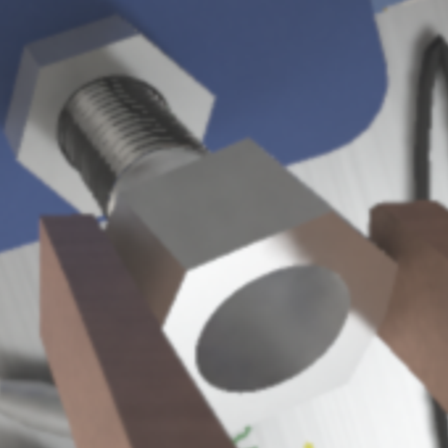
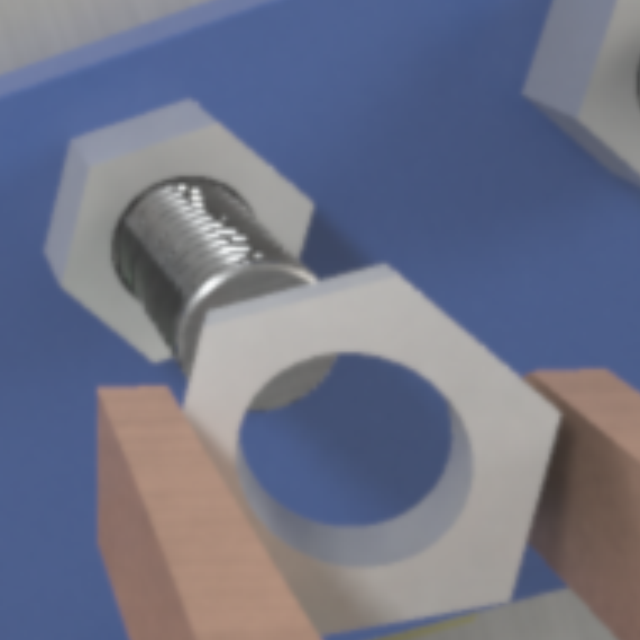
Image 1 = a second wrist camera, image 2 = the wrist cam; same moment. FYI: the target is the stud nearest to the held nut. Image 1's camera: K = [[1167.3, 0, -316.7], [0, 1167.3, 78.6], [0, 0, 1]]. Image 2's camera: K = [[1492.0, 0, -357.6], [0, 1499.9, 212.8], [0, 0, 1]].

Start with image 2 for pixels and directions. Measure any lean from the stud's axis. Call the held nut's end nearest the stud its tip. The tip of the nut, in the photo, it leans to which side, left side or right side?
right
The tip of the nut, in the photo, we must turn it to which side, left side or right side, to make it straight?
left
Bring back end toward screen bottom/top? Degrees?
Toward screen bottom, 13°
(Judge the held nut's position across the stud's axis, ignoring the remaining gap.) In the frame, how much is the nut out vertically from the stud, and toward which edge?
1.7 mm, toward the bottom edge
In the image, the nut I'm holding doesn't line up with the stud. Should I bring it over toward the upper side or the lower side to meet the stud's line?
upper
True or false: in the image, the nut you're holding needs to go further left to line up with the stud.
True
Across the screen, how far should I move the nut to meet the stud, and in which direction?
2.4 mm to the left
